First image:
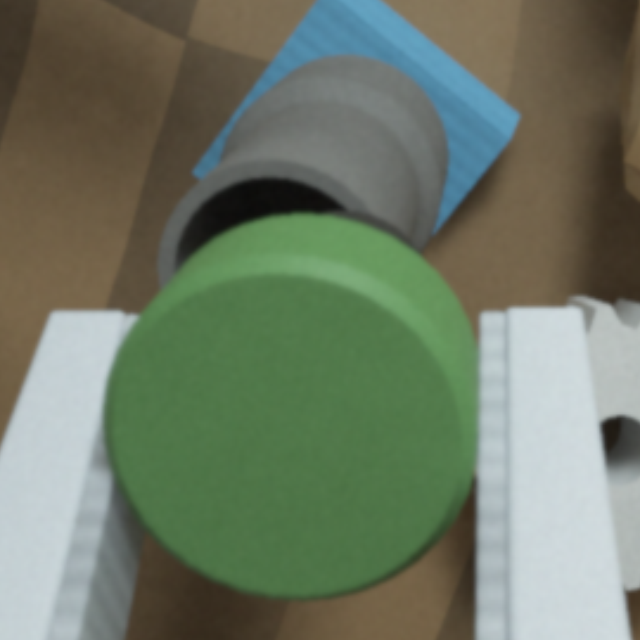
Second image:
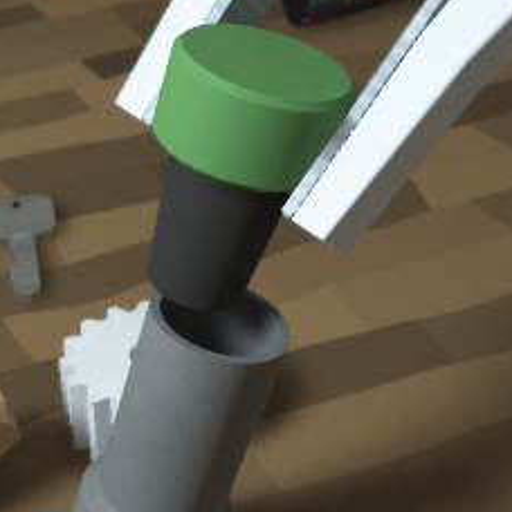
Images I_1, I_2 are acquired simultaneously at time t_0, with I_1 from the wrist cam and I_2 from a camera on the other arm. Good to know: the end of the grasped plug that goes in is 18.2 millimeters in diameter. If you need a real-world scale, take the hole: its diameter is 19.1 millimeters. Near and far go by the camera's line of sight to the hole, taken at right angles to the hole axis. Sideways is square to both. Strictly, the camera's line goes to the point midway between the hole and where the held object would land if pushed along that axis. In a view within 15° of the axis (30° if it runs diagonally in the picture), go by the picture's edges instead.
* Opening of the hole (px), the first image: (276, 277)
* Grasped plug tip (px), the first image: (349, 291)
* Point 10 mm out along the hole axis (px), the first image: (257, 309)
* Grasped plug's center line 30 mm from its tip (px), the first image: (300, 411)
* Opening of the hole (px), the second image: (220, 318)
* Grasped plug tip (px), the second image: (195, 282)
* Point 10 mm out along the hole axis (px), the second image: (240, 262)
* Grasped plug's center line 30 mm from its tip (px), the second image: (253, 100)
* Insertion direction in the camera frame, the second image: [-0.21, 0.74, 0.64]
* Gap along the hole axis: 1.9 mm
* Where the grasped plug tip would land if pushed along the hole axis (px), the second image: (191, 292)
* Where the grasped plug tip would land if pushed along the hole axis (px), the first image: (351, 285)
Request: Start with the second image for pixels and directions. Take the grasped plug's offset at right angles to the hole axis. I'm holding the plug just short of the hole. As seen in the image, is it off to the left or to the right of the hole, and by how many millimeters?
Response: To the left, 5.4 mm
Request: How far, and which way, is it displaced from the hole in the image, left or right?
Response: 5.4 mm left
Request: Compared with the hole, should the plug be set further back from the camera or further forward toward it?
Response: Further forward
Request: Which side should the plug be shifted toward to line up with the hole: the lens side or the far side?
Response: the lens side
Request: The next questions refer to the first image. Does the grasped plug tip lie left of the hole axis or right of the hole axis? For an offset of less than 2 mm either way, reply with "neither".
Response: Right
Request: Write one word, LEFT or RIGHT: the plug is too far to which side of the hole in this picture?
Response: RIGHT
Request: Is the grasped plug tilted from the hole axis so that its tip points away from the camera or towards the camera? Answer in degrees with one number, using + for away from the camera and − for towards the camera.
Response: 0
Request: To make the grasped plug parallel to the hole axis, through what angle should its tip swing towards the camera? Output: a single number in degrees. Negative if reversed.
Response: 0
